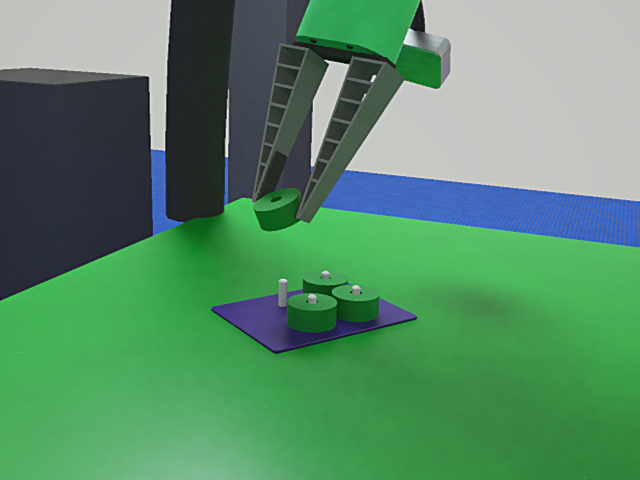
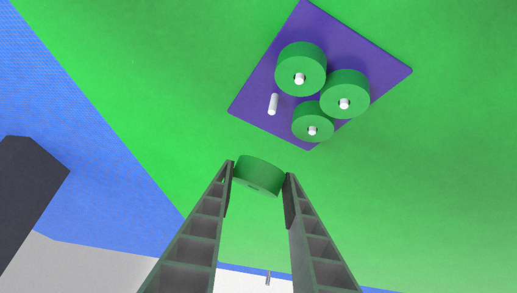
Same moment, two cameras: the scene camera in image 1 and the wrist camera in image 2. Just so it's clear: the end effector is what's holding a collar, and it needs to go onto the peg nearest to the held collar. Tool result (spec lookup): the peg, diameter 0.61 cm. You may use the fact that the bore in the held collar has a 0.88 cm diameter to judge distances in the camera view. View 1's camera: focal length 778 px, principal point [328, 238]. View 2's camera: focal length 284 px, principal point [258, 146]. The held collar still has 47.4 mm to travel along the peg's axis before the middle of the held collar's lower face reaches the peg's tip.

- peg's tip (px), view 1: [283, 279]
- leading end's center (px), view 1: [283, 219]
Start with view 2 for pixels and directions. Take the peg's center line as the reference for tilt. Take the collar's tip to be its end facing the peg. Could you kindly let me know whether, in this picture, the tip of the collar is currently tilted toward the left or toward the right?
The tip is tilted toward the right.
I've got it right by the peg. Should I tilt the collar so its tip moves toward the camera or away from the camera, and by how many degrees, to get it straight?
Tip away from the camera, 18.8°
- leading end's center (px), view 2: [262, 166]
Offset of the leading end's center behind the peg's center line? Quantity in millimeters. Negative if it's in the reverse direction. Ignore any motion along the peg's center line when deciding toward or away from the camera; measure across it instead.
3
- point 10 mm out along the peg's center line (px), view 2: [269, 122]
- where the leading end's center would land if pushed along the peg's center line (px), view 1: [282, 281]
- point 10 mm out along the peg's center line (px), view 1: [283, 267]
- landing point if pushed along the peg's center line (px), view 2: [272, 116]
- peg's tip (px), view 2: [271, 113]
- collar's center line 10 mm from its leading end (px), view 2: [256, 179]
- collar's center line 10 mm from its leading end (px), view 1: [279, 207]
